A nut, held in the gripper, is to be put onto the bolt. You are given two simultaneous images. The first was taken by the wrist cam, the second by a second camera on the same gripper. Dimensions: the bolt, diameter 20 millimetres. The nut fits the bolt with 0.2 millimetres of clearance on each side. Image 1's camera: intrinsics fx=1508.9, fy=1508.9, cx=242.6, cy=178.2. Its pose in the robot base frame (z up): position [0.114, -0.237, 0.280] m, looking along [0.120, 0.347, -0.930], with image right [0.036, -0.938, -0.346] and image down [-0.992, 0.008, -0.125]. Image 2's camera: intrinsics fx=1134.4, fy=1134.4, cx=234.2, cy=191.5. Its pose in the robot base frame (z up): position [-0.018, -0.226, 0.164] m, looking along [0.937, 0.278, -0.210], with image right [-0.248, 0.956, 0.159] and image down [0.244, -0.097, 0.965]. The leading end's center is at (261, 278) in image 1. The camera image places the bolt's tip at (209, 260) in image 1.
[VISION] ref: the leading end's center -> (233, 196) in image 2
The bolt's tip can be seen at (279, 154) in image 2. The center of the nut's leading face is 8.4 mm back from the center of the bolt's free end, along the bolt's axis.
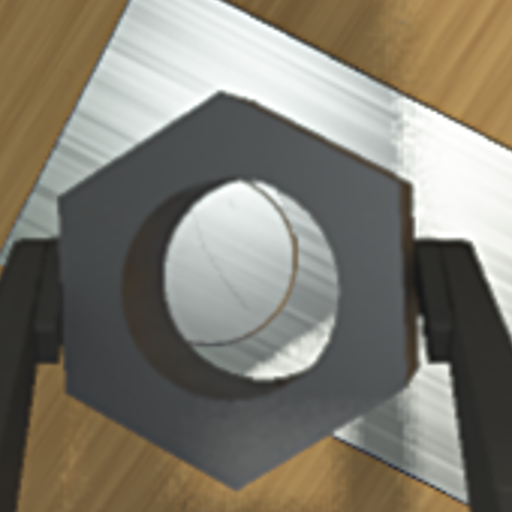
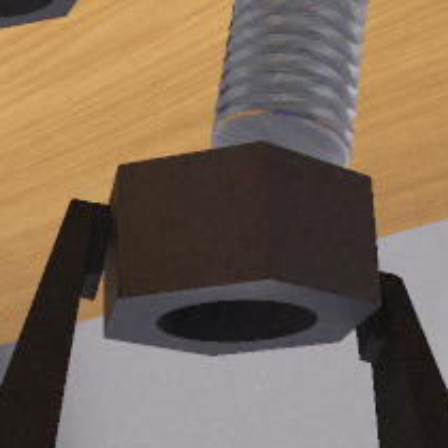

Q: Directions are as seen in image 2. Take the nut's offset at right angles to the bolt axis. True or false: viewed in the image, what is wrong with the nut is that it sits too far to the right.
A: False
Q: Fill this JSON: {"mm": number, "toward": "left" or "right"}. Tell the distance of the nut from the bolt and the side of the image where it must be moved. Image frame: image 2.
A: {"mm": 5.2, "toward": "right"}
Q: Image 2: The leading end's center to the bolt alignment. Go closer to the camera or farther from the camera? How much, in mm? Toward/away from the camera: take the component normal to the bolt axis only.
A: farther, 2.0 mm
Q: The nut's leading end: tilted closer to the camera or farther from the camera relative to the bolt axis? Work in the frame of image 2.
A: closer
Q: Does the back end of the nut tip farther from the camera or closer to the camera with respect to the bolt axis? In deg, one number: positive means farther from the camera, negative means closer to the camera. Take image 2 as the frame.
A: 6
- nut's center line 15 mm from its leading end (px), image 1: (232, 288)
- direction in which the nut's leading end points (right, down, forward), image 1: [0.19, 0.00, 0.98]
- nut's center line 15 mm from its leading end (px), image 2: (236, 306)
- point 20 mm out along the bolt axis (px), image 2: (259, 289)
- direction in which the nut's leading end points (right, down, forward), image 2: [-0.03, -0.93, 0.36]
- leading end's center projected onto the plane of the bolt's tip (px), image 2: (241, 141)
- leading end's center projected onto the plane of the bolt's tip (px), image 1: (260, 269)
